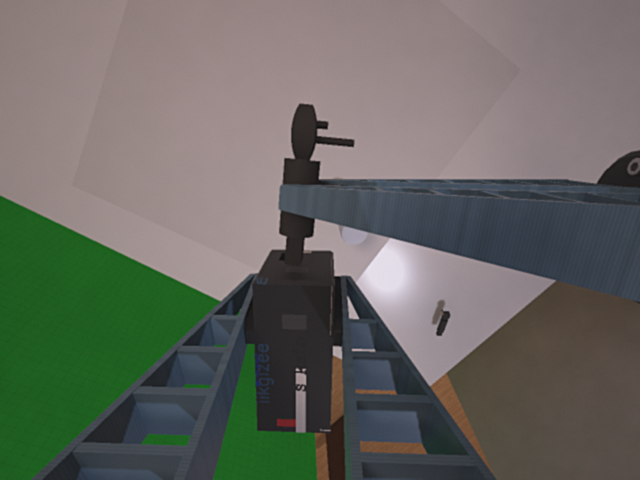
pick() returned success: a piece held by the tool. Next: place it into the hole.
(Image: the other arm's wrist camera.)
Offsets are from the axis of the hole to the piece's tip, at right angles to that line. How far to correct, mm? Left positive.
1.3 mm

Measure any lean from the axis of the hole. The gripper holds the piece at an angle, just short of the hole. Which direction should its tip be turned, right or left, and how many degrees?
Right, 5 degrees

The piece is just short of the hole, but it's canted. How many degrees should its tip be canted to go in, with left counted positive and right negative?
-5°

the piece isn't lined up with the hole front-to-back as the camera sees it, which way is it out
forward, toward the camera

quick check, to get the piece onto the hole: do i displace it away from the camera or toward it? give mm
away from the camera, 9.3 mm

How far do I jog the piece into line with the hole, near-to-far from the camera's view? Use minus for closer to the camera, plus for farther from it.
+9.3 mm
